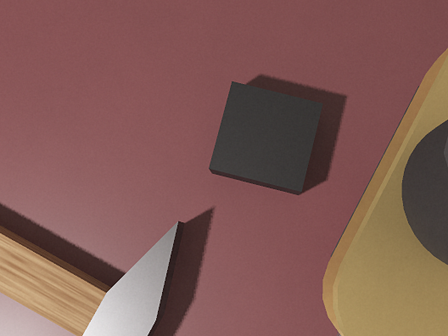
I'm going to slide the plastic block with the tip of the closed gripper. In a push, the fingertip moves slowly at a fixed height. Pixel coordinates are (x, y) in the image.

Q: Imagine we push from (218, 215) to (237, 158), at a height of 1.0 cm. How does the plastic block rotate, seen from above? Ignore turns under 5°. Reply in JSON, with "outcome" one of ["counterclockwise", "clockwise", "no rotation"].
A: {"outcome": "clockwise"}
